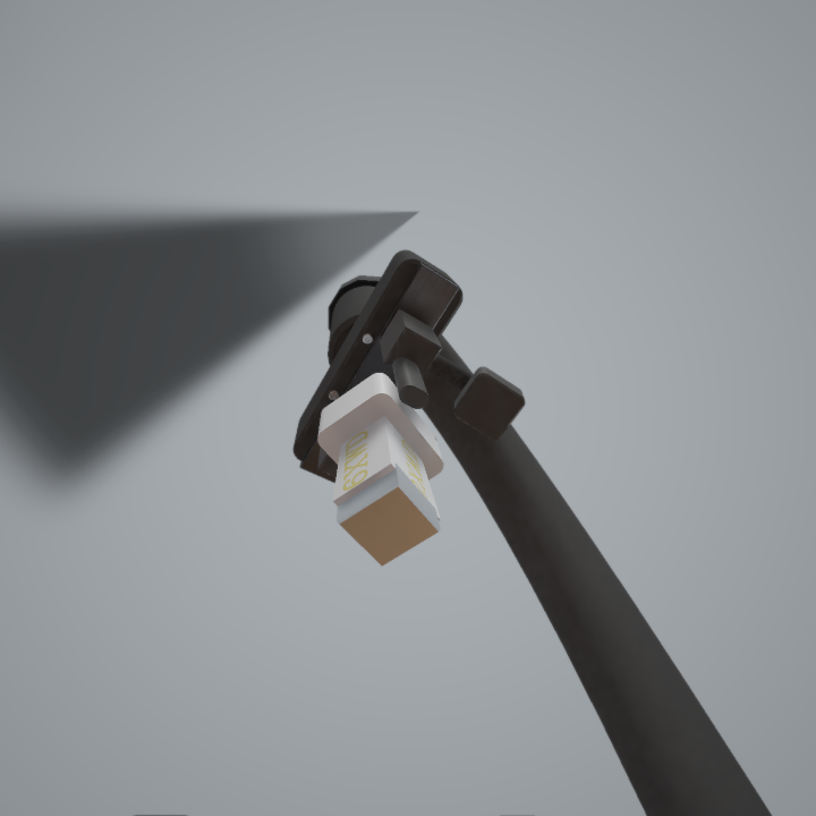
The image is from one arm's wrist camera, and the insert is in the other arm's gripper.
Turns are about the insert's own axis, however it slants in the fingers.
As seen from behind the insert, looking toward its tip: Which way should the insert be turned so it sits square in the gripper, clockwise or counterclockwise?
clockwise
